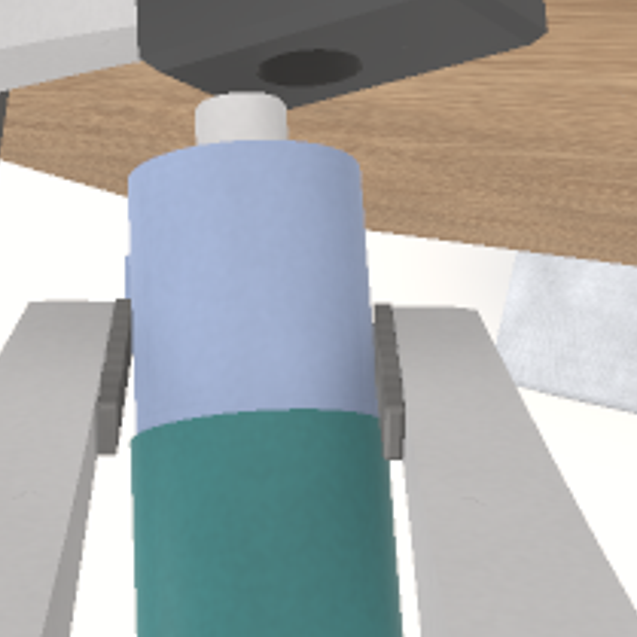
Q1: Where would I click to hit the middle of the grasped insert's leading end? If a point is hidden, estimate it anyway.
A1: (240, 107)
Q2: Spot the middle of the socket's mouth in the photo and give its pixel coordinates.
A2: (309, 68)
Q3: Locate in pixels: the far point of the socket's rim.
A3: (309, 86)
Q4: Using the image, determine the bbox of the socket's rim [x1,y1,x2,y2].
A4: [257, 50, 361, 86]
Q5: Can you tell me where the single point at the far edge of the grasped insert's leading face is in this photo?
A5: (241, 121)
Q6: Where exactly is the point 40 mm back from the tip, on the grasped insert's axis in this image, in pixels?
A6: (269, 621)
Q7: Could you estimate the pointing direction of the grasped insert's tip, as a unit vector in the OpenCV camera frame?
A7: [-0.07, -0.92, 0.38]
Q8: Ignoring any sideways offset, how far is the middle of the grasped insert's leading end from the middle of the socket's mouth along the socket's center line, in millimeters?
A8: 2.3 mm
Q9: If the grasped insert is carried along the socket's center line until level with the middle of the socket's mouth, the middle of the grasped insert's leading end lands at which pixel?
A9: (238, 80)
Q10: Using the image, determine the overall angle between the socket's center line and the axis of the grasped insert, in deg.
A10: 0°
